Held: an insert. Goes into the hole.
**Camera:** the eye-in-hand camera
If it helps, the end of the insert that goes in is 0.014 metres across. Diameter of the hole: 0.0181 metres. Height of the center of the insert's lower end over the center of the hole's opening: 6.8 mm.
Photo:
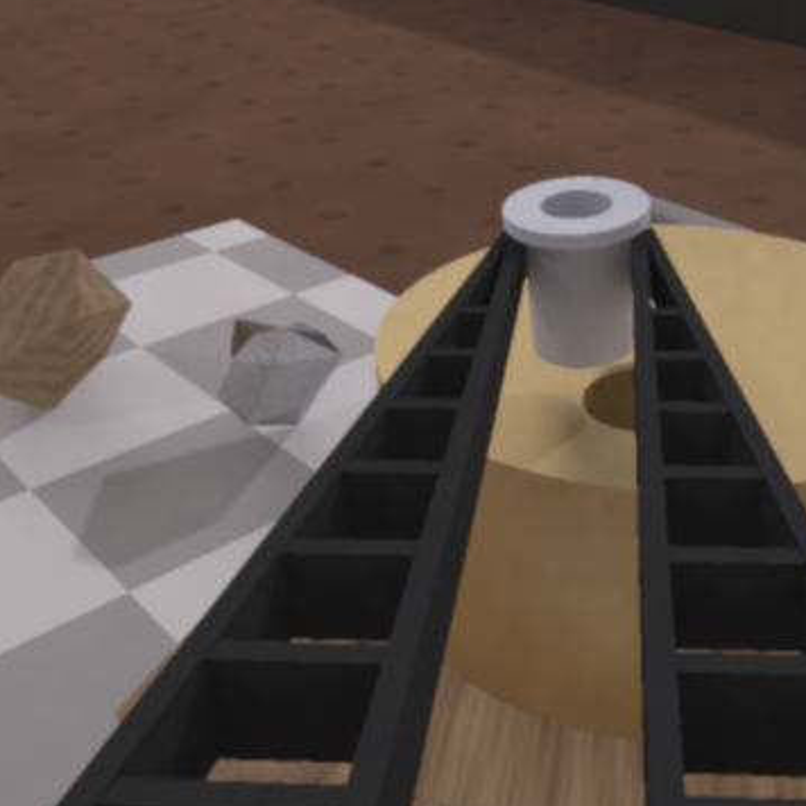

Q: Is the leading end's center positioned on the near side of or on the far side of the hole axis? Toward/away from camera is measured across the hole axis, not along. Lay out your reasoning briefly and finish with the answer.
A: Leading end at (583, 341), hole at (648, 395)
Gap along the axis ≈ 6.8 mm
Pushed straight in, it lands at (583, 385)
Its miss has a component of 8.3 px to the far side
Scale that way ≈ 3.6 px/mm
Offset = 8.3 / 3.6 = 2.3 mm
Final answer: Far side
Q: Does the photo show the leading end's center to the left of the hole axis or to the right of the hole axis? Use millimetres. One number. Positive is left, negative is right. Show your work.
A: Leading end at (583, 341), hole at (648, 395)
Gap along the axis ≈ 6.8 mm
Pushed straight in, it lands at (583, 385)
Its miss has a component of 64.8 px left
Scale that way ≈ 7.34 px/mm
Offset = 64.8 / 7.34 = 8.8 mm
Final answer: 8.8
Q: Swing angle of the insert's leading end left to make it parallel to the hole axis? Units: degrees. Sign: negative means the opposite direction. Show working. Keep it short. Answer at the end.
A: Leading end at (583, 341)
20 mm back along its center line: (576, 205)
If it were straight, that would be at (582, 202)
The difference has a component of 6.5 px left
At about 7.77 px/mm, that's 6.5 / 7.77 = 0.8 mm
Its back end leans asin(0.8 / 20) = 2° that way, so its leading end points right
Final answer: 2
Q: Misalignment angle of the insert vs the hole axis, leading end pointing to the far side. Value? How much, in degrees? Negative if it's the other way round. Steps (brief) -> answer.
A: Leading end at (583, 341)
20 mm back along its center line: (576, 205)
If it were straight, that would be at (582, 202)
The difference has a component of 2.7 px to the near side
At about 2.67 px/mm, that's 2.7 / 2.67 = 1.0 mm
Its back end leans asin(1.0 / 20) = 3° that way, so its leading end points to the far side
Final answer: 3
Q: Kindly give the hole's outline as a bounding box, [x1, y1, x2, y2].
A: [582, 363, 715, 429]
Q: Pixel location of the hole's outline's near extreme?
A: (650, 429)
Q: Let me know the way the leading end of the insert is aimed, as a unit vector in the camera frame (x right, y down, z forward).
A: [0.06, 0.91, 0.41]
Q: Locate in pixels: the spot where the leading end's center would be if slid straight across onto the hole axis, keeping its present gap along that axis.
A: (649, 350)
